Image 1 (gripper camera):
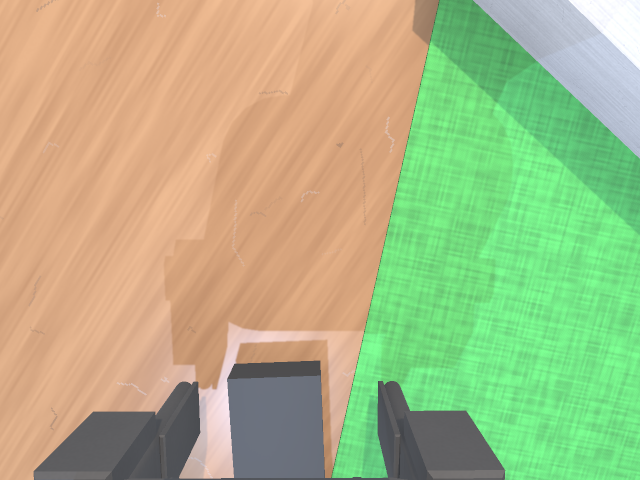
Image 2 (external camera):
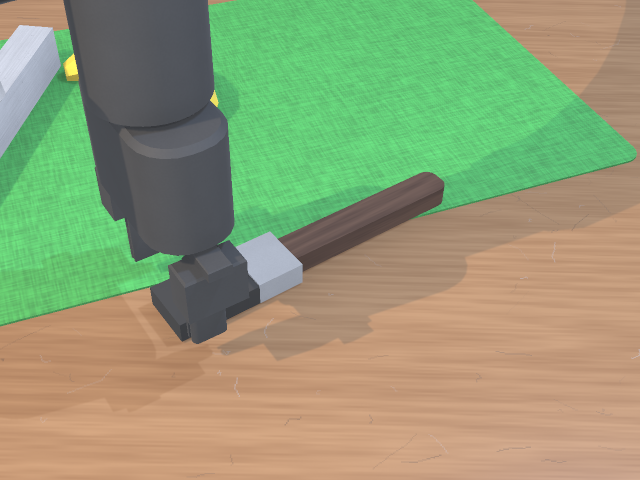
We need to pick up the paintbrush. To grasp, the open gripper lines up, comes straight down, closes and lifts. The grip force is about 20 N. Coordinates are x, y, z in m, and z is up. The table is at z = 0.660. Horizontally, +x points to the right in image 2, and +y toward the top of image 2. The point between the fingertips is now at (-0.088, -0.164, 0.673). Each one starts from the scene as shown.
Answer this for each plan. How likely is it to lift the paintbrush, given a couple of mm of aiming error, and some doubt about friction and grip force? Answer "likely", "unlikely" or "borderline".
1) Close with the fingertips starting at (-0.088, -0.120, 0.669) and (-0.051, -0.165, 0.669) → borderline
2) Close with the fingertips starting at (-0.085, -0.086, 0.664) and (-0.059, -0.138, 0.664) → unlikely
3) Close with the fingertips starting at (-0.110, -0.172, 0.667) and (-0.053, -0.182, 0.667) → unlikely
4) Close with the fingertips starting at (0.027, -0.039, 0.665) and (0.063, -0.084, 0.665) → likely
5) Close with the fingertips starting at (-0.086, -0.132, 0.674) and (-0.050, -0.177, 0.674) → unlikely
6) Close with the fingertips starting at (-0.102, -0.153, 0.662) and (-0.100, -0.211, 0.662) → unlikely
